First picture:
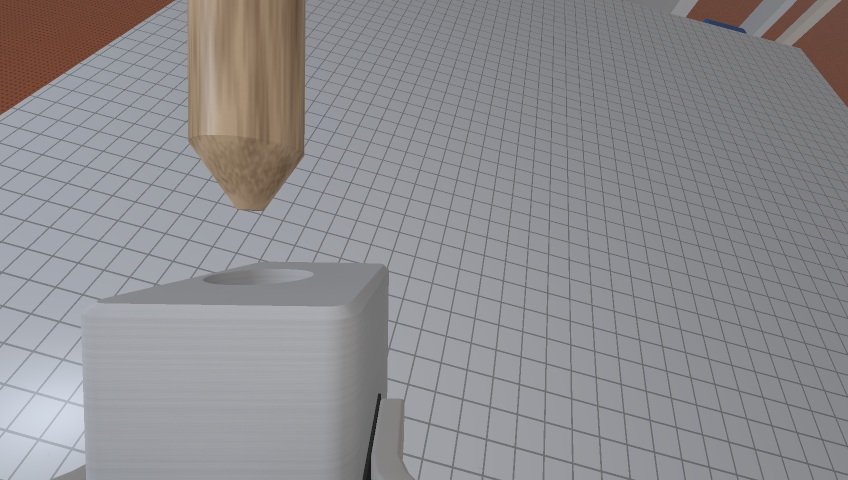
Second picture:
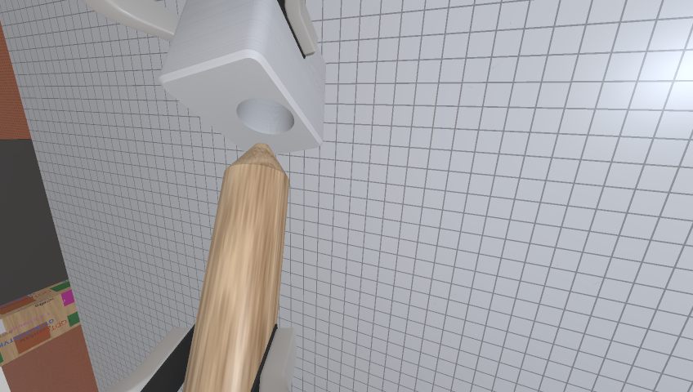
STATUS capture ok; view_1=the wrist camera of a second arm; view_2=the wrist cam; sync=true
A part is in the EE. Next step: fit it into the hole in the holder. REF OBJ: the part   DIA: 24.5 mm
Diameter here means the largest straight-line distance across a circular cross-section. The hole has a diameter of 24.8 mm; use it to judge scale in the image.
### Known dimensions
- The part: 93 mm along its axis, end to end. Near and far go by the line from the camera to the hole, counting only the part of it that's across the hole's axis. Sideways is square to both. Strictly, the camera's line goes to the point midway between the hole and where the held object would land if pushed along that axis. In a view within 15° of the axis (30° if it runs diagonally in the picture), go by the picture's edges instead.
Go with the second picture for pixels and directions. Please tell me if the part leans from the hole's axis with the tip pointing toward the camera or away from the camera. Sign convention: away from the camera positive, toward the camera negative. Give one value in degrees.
-1

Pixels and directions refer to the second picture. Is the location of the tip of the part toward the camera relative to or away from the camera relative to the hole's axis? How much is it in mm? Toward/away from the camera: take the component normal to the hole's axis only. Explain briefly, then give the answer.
The second picture: tip at (262, 146), hole at (266, 117)
The first picture: tip at (250, 210), hole at (262, 275)
Let g be the gap along the axis, d the offset away from the second picture's camera, and s the offset to the right in the second picture
s ≈ 0.1 mm
In the second picture it looks 11.7 mm out along the axis: 0.8 g + 0.6 d = 11.7
In the first picture it looks -2.4 mm across the axis (right is positive): 0.9 d - 0.43 s = -2.4
Solving: g = 16.6 mm, d = -2.6 mm
Answer: toward, 2.6 mm
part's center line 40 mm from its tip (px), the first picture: (250, 43)
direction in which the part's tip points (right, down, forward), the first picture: [-0.02, 1.00, 0.04]
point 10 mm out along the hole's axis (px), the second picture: (263, 136)
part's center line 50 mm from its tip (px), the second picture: (245, 271)
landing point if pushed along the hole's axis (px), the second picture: (266, 114)
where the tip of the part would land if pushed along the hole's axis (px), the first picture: (251, 277)

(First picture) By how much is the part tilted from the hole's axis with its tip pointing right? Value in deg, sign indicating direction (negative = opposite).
0
